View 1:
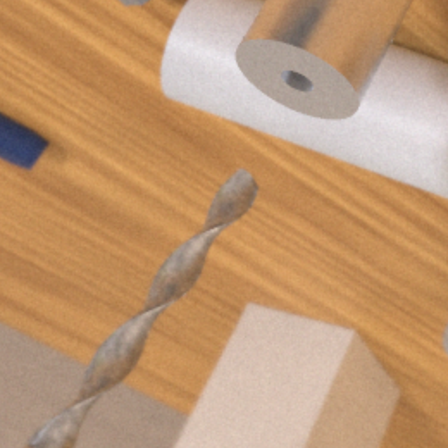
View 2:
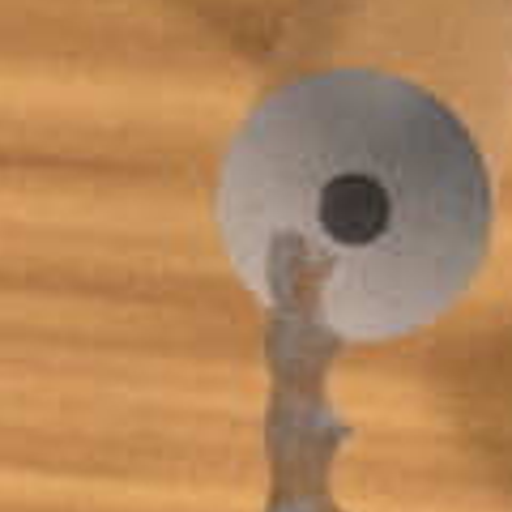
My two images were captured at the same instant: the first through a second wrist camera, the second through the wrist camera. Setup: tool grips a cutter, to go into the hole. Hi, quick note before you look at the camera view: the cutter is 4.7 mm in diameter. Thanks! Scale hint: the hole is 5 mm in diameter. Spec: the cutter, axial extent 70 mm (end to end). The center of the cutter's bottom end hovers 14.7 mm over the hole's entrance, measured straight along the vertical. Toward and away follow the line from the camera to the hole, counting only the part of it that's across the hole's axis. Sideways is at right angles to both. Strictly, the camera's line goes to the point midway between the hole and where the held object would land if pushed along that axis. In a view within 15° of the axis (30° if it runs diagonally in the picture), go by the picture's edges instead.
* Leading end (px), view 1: (249, 179)
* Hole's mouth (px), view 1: (297, 81)
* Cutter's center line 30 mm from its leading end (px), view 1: (99, 381)
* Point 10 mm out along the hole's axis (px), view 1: (264, 140)
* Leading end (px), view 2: (304, 254)
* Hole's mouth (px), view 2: (354, 209)
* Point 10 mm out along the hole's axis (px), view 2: (337, 263)
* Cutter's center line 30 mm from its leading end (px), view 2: (309, 463)
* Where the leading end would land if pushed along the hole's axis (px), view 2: (332, 175)
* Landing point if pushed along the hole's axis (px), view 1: (298, 90)
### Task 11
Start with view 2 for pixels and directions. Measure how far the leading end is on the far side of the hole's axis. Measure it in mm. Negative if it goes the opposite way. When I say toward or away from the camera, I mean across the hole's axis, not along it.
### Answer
-1.7
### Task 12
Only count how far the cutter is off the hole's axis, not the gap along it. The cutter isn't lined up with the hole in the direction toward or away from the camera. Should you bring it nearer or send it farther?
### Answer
Farther
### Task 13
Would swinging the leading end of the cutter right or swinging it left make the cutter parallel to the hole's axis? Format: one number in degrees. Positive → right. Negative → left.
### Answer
7
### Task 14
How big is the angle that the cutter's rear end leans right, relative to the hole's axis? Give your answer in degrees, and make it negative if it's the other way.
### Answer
7
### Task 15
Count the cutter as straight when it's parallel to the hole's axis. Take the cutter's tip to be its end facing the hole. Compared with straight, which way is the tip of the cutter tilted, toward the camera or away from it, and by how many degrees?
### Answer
Away from the camera, 2°
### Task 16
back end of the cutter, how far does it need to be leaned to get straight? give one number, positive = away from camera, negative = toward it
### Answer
+2°
